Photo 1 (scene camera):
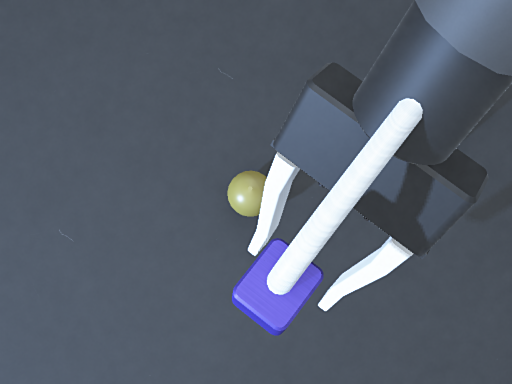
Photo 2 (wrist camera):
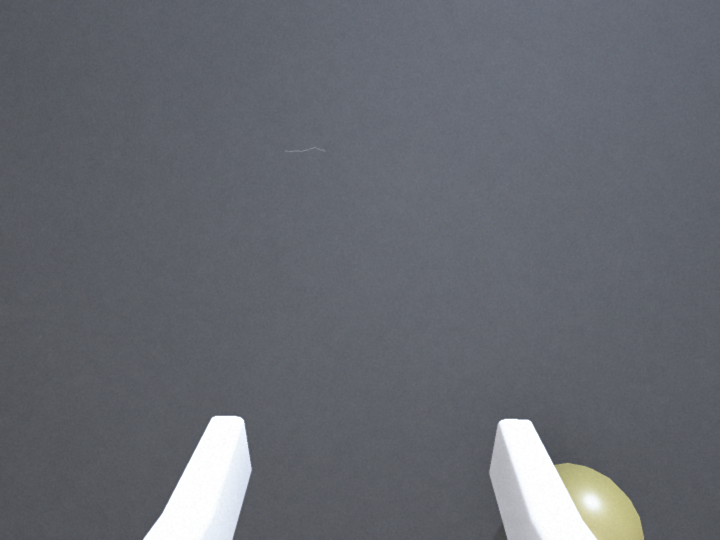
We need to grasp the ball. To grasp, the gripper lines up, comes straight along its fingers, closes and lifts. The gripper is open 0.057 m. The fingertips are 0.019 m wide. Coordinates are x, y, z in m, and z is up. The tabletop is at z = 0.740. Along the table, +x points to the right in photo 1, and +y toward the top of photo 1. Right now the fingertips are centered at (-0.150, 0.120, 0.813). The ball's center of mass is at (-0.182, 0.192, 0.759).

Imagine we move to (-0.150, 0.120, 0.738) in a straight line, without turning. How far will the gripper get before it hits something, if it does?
About 0.068 m
